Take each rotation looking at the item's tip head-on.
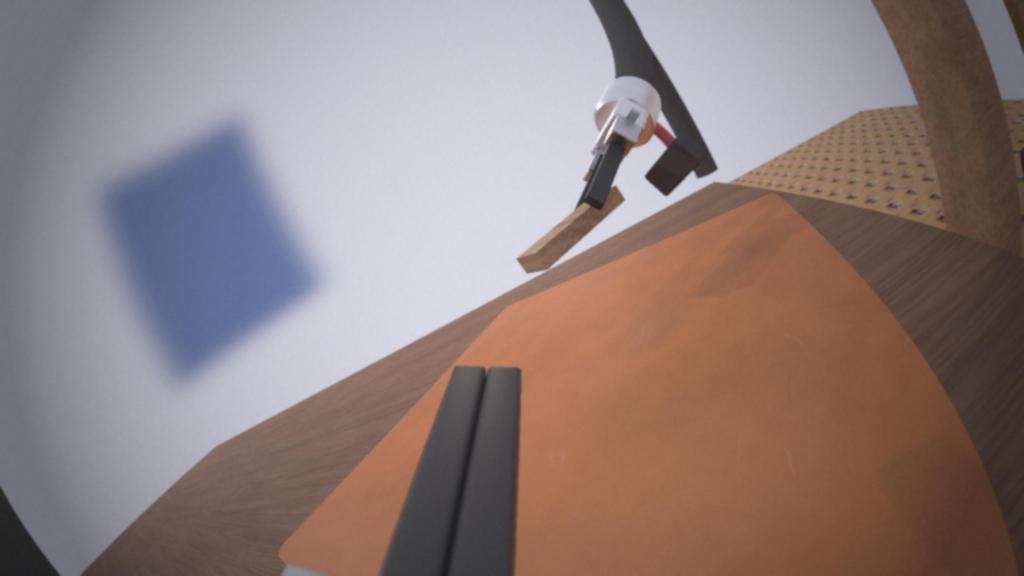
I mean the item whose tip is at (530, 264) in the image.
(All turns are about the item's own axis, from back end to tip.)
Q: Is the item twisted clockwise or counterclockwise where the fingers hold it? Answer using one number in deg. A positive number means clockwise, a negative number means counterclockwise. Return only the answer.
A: 20

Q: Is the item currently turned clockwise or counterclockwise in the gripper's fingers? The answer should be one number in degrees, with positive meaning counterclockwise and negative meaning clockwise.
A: -20
